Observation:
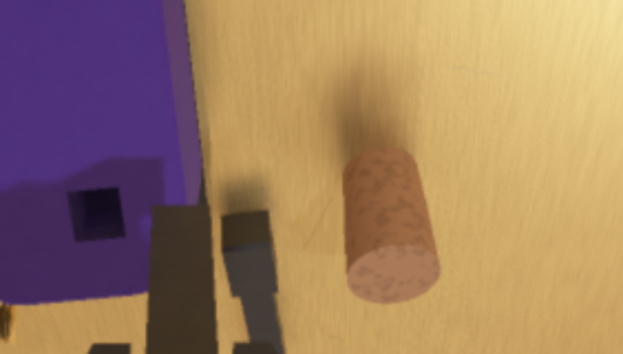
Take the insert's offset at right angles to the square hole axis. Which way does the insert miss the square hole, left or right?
right
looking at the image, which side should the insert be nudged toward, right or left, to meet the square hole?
left
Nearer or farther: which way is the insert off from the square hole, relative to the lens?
Nearer
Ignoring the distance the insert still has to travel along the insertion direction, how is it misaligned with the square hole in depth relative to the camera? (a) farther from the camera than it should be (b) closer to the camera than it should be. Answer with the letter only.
b
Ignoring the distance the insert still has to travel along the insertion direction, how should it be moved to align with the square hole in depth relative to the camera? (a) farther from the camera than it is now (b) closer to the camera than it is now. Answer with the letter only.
a
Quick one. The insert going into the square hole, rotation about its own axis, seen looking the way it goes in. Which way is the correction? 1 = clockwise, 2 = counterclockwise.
2
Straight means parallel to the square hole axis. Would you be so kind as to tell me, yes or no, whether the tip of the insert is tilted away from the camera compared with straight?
No
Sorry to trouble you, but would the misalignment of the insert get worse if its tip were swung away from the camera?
No
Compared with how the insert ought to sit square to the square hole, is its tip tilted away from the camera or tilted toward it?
Toward it
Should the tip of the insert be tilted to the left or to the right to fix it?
The tip should be tilted to the right.
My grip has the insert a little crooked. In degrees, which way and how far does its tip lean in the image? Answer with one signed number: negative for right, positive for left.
6°
